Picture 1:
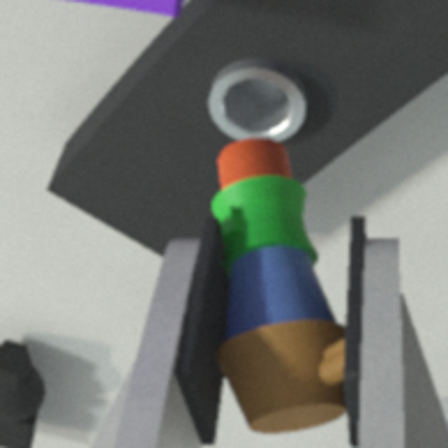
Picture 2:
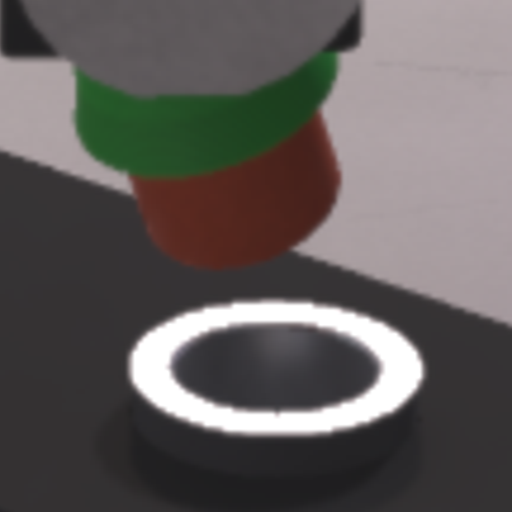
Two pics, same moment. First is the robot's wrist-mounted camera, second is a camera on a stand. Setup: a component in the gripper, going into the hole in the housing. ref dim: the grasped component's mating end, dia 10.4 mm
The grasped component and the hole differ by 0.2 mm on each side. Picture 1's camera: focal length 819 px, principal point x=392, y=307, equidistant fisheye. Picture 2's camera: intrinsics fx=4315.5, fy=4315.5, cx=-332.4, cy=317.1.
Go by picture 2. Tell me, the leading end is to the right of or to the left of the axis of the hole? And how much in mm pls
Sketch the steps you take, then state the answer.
Leading end at x=245, y=205, hole at x=275, y=366
Gap along the axis ≈ 9.6 mm
Pushed straight in, it lands at x=243, y=370
Its miss has a component of 31.5 px to the left
Scale that way ≈ 19.07 px/mm
Offset = 31.5 / 19.07 = 1.7 mm
So: left, 1.7 mm

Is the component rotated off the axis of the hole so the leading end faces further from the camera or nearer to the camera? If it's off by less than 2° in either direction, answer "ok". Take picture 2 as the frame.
further

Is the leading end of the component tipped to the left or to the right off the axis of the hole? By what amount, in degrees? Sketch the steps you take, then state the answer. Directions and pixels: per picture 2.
Leading end at x=245, y=205
10 mm back along its center line: x=194, y=57
If it were straight, that would be at x=247, y=27
The difference has a component of 52.0 px to the left
At about 19.86 px/mm, that's 52.0 / 19.86 = 2.6 mm
Its rear end leans asin(2.6 / 10) = 15° that way, so its leading end points to the right
So: right, 15°
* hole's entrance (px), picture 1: x=256, y=107
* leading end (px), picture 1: x=252, y=155
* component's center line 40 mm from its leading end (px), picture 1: x=296, y=414
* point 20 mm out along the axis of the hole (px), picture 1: x=239, y=196
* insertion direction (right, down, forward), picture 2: [0.05, 0.90, 0.44]
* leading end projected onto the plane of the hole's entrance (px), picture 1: x=260, y=115

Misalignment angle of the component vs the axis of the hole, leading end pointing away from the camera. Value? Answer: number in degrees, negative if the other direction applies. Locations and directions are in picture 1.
-14

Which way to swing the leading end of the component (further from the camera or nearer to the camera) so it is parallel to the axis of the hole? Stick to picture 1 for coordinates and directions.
further
